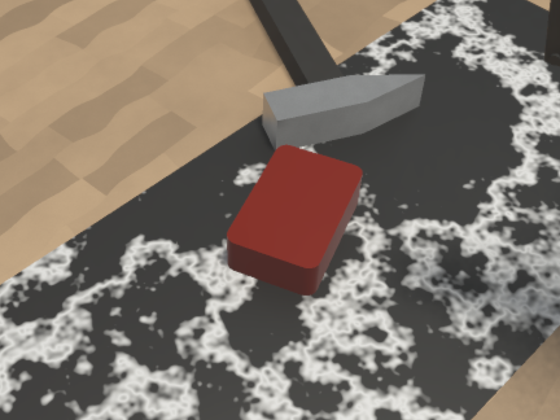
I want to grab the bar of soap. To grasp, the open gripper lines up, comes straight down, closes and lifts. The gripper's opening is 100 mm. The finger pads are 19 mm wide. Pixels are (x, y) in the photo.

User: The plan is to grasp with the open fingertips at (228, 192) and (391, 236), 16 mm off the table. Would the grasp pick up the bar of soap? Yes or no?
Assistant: Yes
